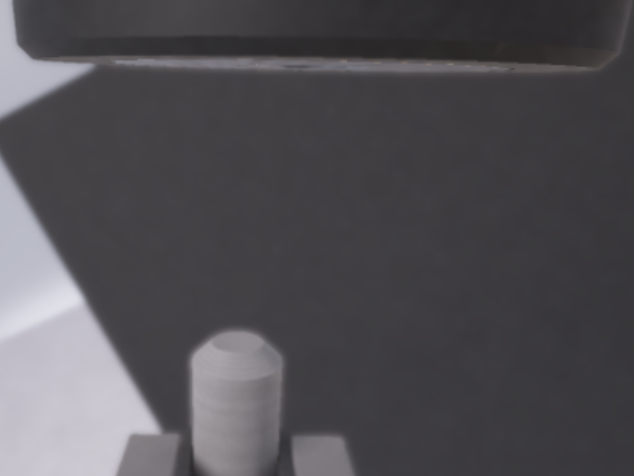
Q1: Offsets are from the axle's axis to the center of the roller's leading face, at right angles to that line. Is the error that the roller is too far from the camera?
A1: No
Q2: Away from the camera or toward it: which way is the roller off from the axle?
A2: toward
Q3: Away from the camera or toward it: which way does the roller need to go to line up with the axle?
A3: away
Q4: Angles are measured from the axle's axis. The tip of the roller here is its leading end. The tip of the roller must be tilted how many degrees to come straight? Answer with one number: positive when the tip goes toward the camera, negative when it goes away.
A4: -3.2°
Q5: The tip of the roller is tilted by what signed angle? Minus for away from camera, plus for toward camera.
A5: +3.2°
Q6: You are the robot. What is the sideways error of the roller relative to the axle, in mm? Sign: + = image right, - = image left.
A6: +5.0 mm
